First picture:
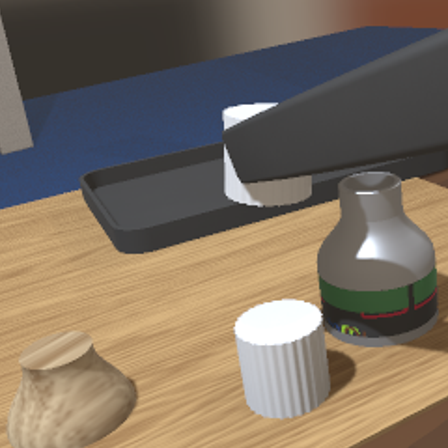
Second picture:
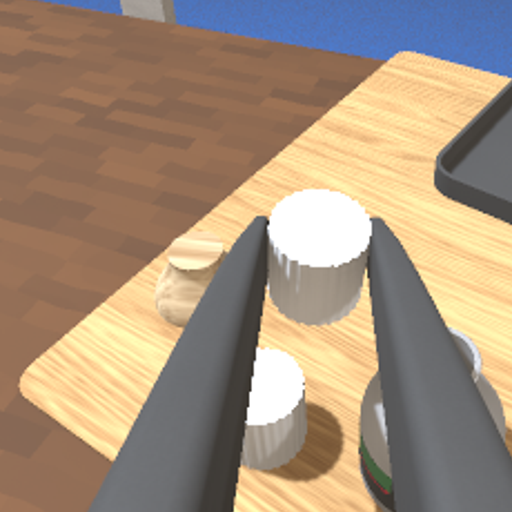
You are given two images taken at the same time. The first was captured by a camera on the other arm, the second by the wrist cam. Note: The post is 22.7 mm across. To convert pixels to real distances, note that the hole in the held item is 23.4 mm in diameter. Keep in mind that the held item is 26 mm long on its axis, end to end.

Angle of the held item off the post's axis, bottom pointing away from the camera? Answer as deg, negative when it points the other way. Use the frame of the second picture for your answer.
5
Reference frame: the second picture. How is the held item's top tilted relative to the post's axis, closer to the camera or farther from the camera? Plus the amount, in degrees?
Closer, 5 deg
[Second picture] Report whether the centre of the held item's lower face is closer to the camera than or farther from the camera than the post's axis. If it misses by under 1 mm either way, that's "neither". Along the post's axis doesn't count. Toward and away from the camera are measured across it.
Farther
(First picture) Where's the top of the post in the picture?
(369, 181)
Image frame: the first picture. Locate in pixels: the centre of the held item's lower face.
(268, 192)
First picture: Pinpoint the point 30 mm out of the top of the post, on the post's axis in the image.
(362, 100)
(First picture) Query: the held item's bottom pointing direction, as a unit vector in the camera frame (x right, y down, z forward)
[-0.04, 0.95, 0.31]
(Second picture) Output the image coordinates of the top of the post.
(441, 357)
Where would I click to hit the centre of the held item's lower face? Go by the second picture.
(314, 285)
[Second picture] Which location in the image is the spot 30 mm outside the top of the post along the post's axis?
(451, 283)
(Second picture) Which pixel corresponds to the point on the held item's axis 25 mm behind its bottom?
(320, 229)
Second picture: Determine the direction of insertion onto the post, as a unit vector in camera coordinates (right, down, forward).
[0.00, 0.81, 0.59]
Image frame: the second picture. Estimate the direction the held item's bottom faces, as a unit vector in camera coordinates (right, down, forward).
[-0.09, 0.74, 0.66]
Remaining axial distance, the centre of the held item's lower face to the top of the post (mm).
7.8 mm
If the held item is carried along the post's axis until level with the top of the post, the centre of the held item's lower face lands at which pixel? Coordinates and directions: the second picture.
(315, 303)
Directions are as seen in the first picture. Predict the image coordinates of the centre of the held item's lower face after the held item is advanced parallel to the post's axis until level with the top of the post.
(271, 214)
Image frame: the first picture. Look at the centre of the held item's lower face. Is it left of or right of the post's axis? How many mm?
Left, 34.5 mm
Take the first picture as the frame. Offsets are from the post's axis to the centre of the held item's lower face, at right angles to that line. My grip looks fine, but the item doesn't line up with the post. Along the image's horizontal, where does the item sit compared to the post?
To the left of it.
